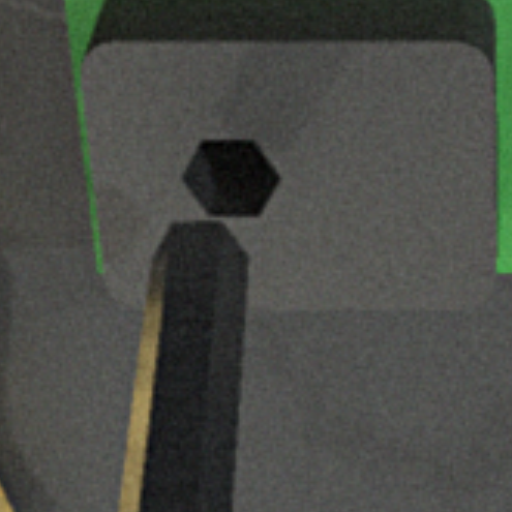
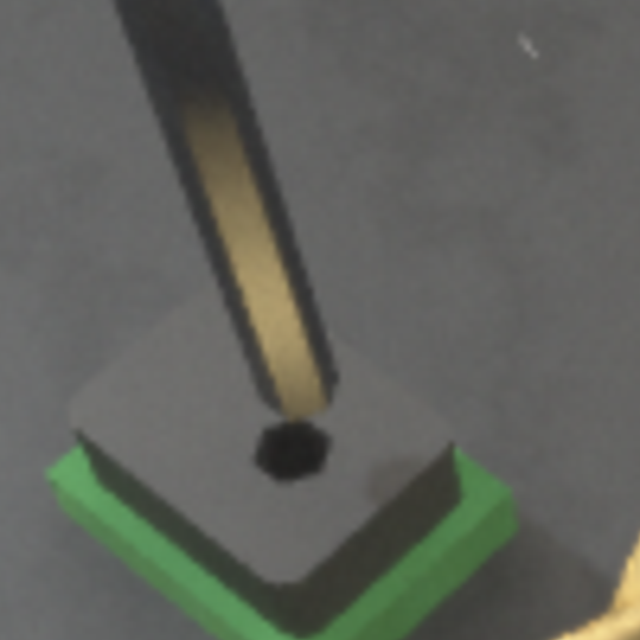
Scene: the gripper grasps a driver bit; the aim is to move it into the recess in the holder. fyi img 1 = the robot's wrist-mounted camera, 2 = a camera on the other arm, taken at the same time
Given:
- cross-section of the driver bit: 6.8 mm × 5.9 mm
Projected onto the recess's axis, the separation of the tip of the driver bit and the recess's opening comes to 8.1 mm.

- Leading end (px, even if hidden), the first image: [200, 255]
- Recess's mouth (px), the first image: [231, 178]
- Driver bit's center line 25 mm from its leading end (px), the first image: [180, 460]
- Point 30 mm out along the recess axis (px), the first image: [182, 410]
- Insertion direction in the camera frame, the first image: [0.00, -0.59, 0.80]
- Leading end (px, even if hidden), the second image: [301, 392]
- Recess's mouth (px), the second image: [292, 450]
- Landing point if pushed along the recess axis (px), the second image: [317, 447]
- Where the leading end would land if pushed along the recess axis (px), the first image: [213, 198]
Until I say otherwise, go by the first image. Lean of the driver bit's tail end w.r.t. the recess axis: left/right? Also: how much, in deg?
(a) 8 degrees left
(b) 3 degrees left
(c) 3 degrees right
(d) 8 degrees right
c
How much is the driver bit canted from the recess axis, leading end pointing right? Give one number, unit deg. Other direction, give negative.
-3
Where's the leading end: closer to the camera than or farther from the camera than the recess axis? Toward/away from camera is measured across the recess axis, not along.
Farther
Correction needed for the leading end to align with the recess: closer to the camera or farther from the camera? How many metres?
Closer, 0.0020 m
